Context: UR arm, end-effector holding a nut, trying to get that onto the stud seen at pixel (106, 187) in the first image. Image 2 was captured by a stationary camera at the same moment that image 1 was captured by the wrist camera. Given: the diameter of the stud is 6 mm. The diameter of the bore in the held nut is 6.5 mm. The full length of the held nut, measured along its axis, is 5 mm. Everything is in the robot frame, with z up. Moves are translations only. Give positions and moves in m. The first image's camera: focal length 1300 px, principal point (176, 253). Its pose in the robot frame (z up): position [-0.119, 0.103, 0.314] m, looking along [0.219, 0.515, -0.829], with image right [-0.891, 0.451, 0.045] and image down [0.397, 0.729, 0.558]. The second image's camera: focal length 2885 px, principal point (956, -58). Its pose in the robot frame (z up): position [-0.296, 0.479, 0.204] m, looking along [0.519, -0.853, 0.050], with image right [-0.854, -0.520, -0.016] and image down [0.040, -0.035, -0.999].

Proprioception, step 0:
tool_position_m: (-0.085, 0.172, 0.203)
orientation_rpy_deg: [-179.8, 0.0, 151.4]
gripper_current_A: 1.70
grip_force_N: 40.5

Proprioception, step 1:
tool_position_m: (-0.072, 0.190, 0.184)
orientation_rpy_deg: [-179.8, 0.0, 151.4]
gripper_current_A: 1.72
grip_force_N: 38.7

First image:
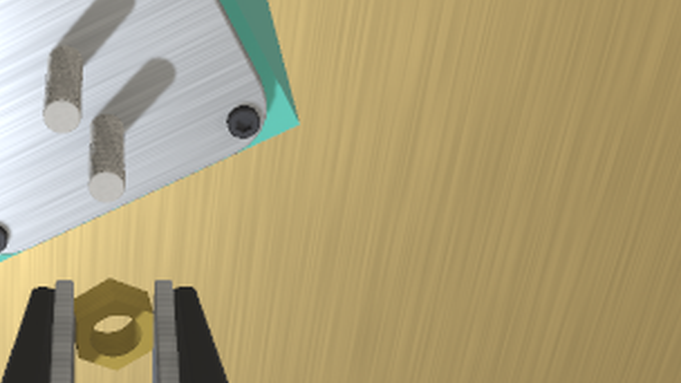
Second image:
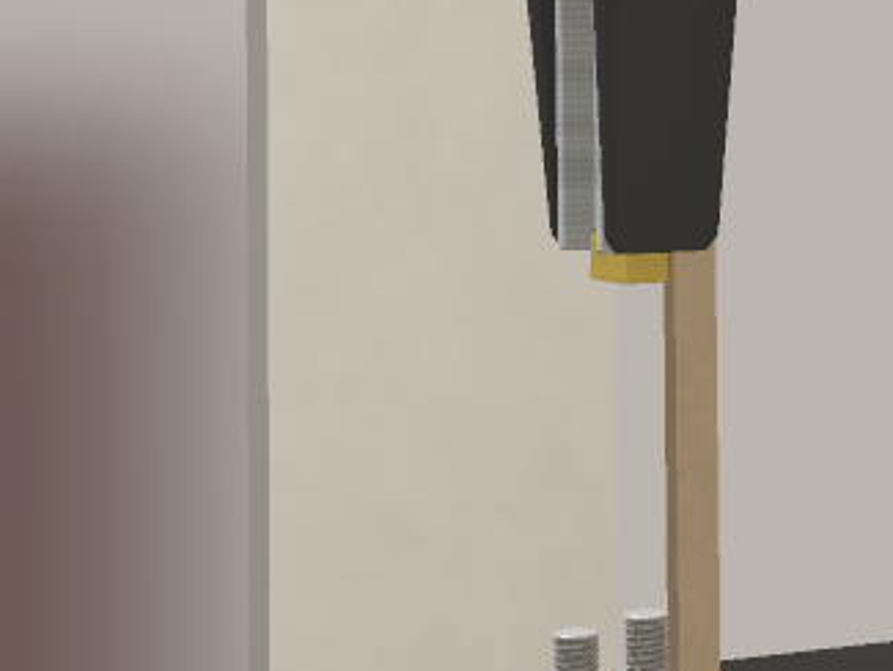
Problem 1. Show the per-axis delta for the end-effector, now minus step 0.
(0.013, 0.018, -0.019)
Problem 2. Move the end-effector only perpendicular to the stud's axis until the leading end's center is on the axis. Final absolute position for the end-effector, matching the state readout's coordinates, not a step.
(-0.068, 0.196, 0.184)
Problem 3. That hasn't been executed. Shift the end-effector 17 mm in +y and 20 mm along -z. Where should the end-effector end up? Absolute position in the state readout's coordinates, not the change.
(-0.072, 0.207, 0.164)
